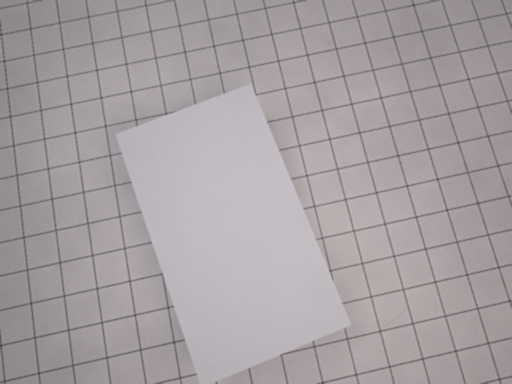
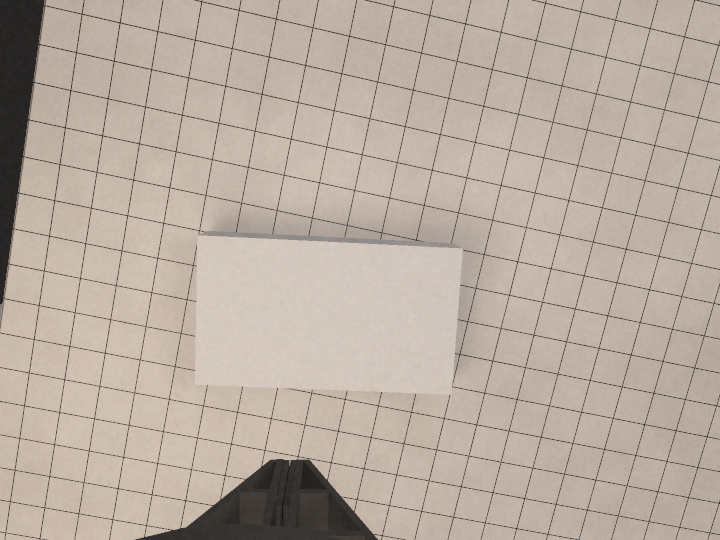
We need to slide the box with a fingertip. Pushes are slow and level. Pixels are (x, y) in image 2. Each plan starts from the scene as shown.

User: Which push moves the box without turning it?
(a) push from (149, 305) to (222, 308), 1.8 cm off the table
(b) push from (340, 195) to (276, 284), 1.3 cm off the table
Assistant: (a)
